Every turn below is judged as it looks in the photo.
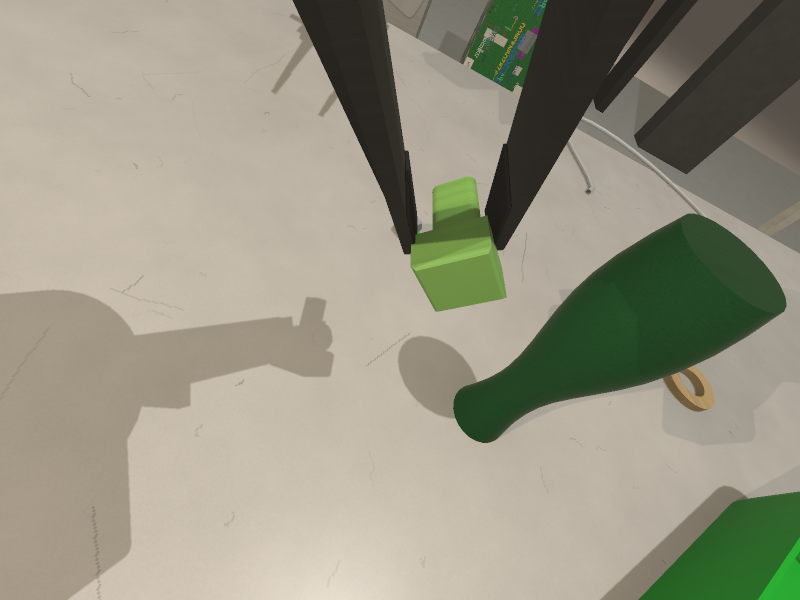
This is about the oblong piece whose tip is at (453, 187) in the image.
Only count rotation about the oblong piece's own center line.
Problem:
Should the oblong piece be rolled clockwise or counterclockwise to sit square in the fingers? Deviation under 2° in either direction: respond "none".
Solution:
Clockwise

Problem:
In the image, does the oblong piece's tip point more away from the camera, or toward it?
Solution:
Away

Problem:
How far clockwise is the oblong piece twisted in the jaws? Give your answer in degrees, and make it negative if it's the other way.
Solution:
-16.6
